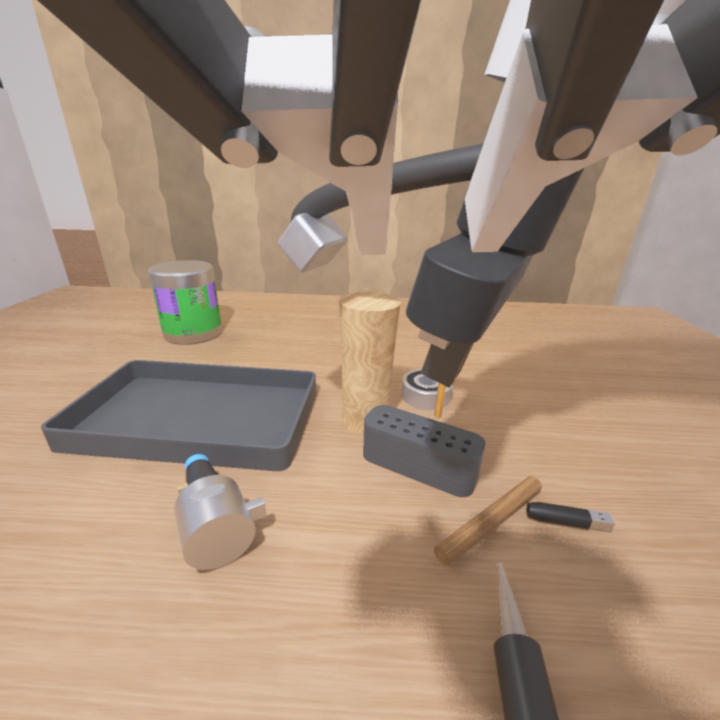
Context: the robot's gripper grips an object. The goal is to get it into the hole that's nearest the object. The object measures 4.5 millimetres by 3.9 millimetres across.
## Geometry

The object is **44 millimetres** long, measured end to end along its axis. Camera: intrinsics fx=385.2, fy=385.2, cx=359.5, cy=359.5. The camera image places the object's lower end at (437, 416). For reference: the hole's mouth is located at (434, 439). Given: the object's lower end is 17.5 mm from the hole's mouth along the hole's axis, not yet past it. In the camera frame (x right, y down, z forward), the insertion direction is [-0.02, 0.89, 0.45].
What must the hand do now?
It's lined up and straight, so slide it straight in.
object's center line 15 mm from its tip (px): (440, 395)
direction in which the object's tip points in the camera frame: [-0.02, 0.89, 0.45]
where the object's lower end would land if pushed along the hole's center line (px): (434, 439)
